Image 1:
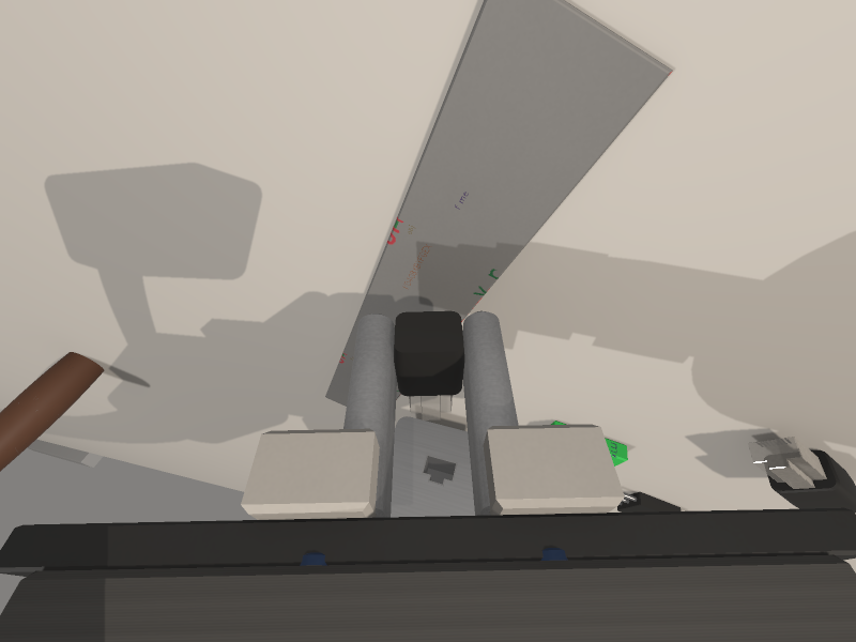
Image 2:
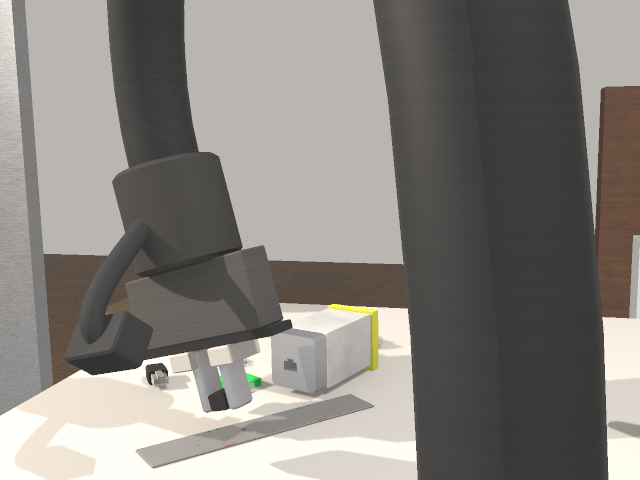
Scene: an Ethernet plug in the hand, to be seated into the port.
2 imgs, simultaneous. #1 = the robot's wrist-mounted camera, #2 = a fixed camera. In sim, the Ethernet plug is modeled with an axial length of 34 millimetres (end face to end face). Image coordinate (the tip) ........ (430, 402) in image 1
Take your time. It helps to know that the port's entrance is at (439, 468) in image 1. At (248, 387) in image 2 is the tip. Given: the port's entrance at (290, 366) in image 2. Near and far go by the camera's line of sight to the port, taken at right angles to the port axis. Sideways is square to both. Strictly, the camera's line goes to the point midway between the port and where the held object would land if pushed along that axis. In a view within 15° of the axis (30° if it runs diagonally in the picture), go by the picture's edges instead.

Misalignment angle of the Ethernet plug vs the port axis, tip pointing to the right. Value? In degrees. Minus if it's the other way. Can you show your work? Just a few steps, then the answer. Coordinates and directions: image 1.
Tip at (430, 402)
30 mm back along its center line: (428, 340)
If it were straight, that would be at (429, 340)
The difference has a component of 0.7 px to the left
At about 4.37 px/mm, that's 0.7 / 4.37 = 0.2 mm
Its back end leans asin(0.2 / 30) = 0° that way
So: 0

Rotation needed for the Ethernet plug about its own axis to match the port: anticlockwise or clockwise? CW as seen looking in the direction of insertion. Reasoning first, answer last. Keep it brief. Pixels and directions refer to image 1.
Across its tip, its midline runs from (411, 403) to (450, 402)
Matched to the port, that would run from (411, 398) to (450, 407)
So it's rolled about 17° anticlockwise
So: Clockwise
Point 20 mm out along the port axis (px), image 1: (440, 449)
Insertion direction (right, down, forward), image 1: [0.02, 0.65, 0.76]
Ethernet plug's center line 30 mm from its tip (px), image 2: (221, 400)
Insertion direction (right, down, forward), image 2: [0.55, -0.13, 0.82]
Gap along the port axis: 54.9 mm
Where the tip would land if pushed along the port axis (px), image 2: (293, 366)
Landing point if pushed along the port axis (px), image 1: (432, 467)
